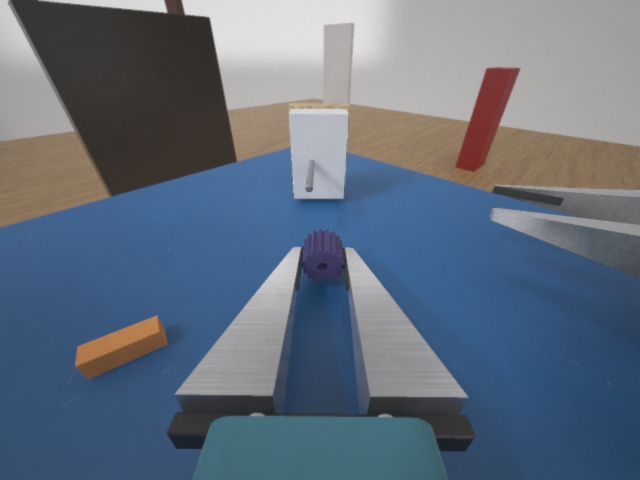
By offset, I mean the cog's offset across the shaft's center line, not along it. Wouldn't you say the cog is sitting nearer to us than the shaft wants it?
No
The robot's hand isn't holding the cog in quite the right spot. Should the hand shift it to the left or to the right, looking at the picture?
It should shift it to the left.
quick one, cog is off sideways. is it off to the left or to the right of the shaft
to the right
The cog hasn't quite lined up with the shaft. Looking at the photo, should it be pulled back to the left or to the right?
It should be pulled back to the left.
